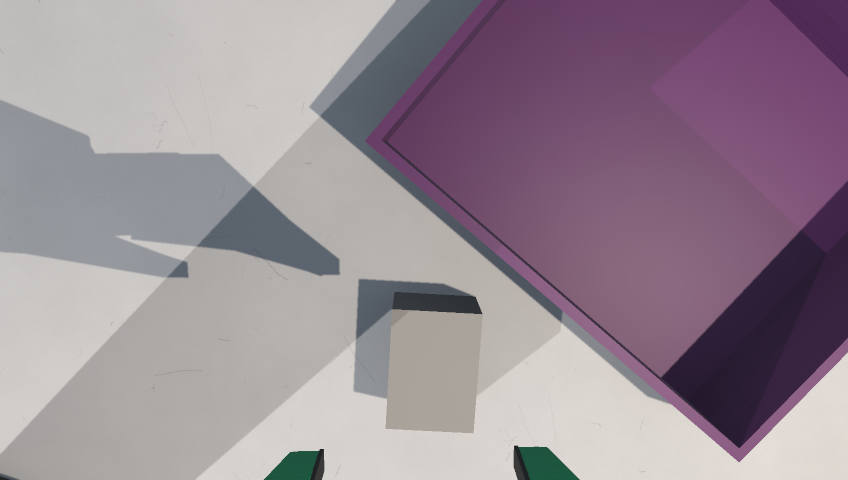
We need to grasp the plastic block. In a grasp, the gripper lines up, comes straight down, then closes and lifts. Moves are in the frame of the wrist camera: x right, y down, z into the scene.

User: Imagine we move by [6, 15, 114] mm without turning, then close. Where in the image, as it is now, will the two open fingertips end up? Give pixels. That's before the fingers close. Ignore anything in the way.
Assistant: [381, 398] and [489, 396]

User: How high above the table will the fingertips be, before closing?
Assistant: 8 mm

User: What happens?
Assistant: It's held firmly, and lifts cleanly.
